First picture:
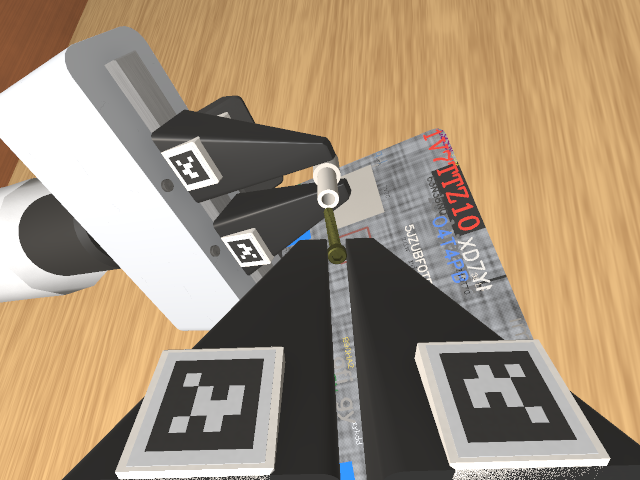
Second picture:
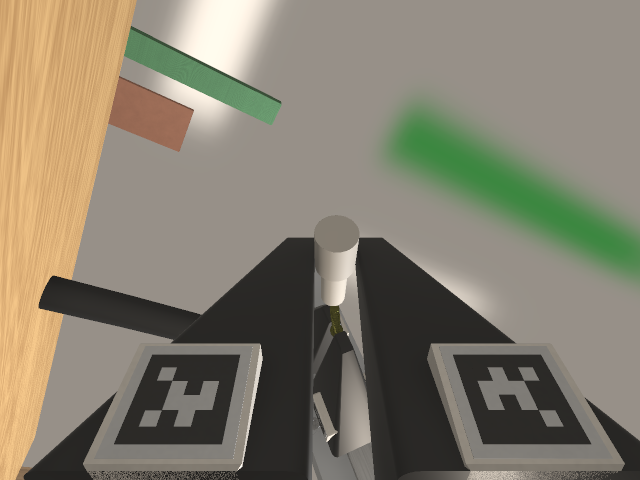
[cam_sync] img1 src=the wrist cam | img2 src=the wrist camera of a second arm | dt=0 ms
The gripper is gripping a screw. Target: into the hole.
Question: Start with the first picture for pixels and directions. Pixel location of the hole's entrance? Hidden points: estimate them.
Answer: (328, 199)

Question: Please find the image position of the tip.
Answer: (328, 211)

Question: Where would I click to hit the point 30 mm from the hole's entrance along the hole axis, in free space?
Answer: (332, 255)

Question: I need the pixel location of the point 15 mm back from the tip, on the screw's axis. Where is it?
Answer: (333, 235)

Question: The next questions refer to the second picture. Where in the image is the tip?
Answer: (334, 308)

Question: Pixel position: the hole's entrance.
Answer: (332, 295)

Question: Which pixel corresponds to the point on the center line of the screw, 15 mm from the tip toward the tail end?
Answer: (335, 322)

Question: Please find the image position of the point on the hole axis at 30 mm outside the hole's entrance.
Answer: (330, 332)

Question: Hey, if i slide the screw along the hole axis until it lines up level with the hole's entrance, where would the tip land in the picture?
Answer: (335, 294)

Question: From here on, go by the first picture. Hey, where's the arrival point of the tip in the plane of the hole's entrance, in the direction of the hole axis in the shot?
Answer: (327, 197)

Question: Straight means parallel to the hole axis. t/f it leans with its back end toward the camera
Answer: true

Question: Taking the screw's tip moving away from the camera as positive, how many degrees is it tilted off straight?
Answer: 5.1°

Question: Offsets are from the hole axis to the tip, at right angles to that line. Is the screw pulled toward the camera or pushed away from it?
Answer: pulled

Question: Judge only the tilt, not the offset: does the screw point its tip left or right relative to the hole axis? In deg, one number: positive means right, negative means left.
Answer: -3.2

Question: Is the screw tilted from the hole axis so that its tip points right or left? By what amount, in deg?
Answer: 3.2° left

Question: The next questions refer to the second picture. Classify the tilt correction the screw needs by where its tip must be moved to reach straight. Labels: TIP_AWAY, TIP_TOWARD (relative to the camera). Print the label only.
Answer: TIP_AWAY

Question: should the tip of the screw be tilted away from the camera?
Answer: yes

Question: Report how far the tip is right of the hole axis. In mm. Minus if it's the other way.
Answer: 0.7

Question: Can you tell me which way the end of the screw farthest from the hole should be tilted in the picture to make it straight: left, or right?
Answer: Left

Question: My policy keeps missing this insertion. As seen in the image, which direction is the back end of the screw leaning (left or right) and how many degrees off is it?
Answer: Right, 3.3 degrees
